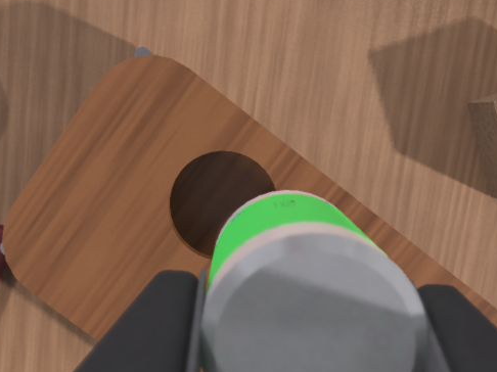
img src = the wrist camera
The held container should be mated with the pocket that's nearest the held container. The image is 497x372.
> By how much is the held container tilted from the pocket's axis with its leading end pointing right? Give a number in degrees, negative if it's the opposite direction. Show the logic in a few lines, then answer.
Leading end at [286, 262]
50 mm back along its center line: [308, 331]
If it were straight, that would be at [308, 331]
The difference has a component of 0.0 px left
At about 7.42 px/mm, that's 0.0 / 7.42 = 0.0 mm
Its rear end leans asin(0.0 / 50) = 0° that way
Final answer: 0

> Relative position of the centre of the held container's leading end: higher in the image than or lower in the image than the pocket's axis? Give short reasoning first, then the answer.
Leading end at [286, 262], pocket at [222, 206]
Gap along the axis ≈ 87.0 mm
Pushed straight in, it lands at [269, 209]
Its miss has a component of 2.7 px down in the image
Scale that way ≈ 3.24 px/mm
Offset = 2.7 / 3.24 = 0.8 mm
Final answer: Lower
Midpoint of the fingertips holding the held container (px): [302, 314]
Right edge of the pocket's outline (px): [278, 207]
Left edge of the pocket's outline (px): [168, 206]
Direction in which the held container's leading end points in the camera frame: [0.05, -0.23, 0.97]
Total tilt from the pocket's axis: 0°
